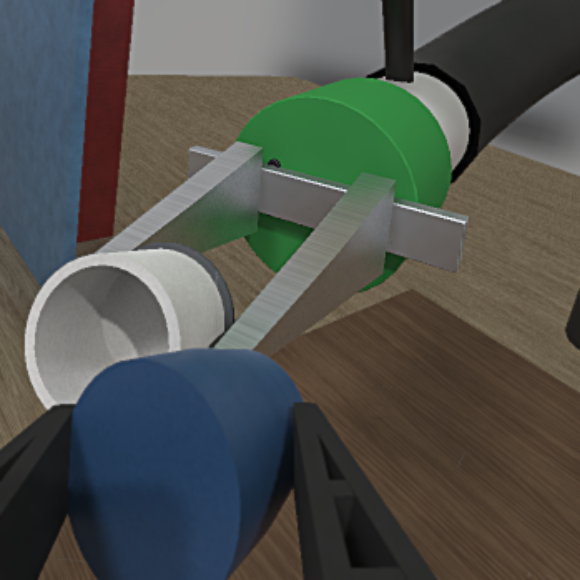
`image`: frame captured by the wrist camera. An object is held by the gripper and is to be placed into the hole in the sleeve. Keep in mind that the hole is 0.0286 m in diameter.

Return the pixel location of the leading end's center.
(246, 422)
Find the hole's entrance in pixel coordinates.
(99, 342)
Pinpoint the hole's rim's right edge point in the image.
(169, 346)
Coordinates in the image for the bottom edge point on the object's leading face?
(245, 498)
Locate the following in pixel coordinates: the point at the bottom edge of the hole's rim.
(95, 423)
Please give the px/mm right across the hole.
4.7
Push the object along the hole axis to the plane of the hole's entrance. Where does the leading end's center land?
(251, 415)
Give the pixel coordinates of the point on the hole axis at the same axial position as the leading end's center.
(90, 345)
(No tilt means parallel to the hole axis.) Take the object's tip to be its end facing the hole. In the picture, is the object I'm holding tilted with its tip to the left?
No
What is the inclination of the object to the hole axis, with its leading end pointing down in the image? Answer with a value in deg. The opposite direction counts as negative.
1
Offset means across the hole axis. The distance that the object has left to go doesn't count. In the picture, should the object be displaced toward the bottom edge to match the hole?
No
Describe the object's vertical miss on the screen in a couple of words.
Too far down
